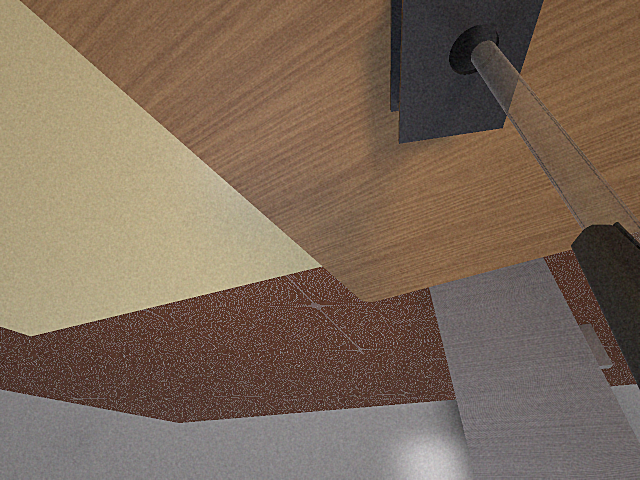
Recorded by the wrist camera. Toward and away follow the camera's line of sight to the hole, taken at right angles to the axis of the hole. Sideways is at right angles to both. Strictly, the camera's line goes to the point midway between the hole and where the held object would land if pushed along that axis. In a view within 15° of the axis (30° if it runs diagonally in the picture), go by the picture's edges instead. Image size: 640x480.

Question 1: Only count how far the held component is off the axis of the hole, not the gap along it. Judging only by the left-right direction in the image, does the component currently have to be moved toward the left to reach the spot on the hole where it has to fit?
Yes
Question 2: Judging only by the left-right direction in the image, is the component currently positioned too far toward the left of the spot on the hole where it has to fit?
No
